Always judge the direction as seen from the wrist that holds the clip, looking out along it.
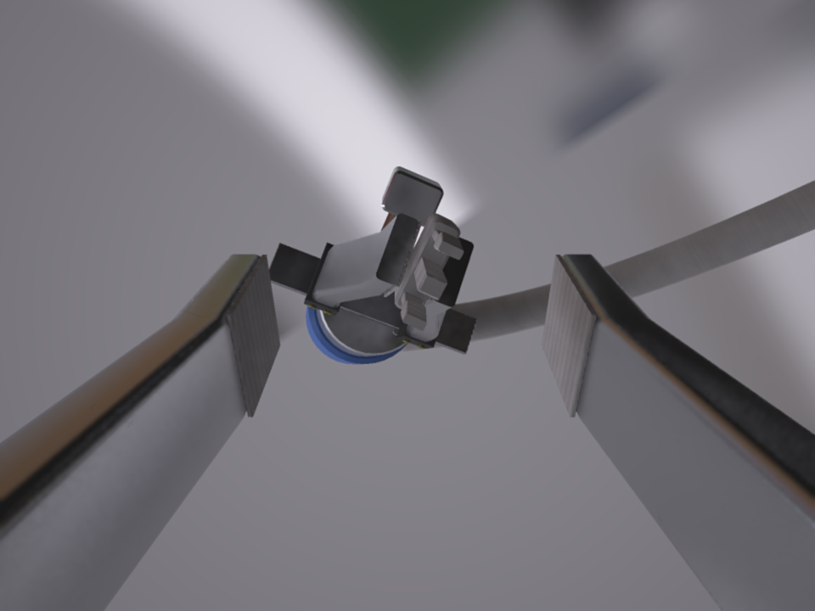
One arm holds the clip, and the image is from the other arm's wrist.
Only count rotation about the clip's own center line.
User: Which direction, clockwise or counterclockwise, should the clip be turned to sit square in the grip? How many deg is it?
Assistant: Clockwise, 3.0°
